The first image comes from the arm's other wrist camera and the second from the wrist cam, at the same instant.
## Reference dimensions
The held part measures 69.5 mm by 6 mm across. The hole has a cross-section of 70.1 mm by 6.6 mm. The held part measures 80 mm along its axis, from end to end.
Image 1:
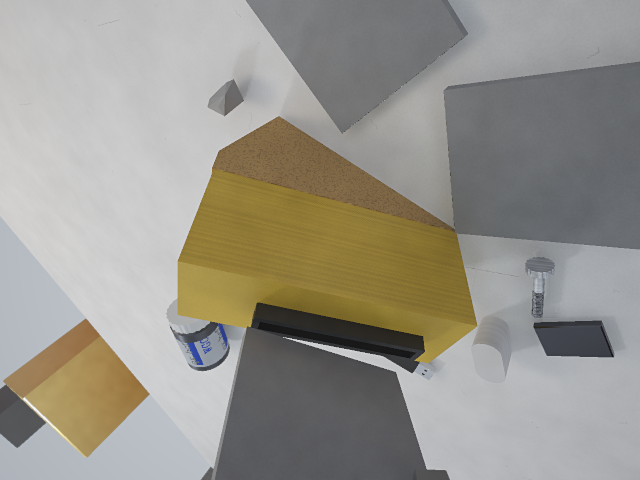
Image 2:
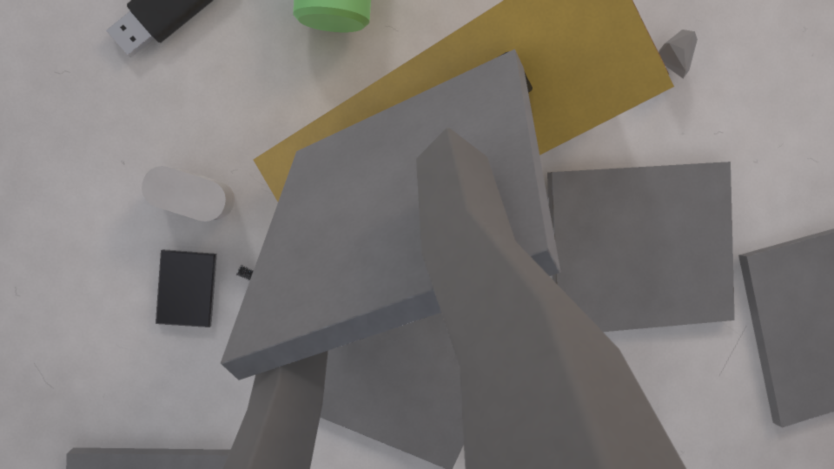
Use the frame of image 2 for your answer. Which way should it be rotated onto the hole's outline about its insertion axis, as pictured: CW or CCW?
CCW
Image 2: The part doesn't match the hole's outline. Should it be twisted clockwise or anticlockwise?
anticlockwise
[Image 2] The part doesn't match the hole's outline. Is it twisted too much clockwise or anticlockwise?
clockwise
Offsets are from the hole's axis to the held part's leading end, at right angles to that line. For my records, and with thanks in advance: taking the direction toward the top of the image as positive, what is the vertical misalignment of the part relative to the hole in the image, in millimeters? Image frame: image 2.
+6.8 mm
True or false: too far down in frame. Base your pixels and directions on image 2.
False
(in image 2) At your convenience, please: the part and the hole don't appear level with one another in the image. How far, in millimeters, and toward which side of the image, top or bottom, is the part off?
Toward the top, 6.8 mm
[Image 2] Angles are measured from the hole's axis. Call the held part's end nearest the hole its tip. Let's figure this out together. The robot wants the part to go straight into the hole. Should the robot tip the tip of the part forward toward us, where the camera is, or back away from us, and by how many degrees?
Forward toward us, 5 degrees.
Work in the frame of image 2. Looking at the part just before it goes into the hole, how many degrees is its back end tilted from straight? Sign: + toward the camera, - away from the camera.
+5°
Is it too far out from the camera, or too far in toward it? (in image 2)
Too far in toward the camera, 4.6 mm.
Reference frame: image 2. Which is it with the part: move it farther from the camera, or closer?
Move it farther from the camera, 4.6 mm.
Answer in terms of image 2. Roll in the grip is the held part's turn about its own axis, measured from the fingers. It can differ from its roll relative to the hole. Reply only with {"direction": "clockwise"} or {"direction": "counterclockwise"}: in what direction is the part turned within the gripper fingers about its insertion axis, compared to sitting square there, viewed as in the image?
{"direction": "clockwise"}
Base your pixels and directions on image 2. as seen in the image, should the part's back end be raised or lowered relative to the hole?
it should be raised.
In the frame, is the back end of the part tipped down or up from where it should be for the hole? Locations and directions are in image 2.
down
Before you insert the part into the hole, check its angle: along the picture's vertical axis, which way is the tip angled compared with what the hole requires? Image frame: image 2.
Up
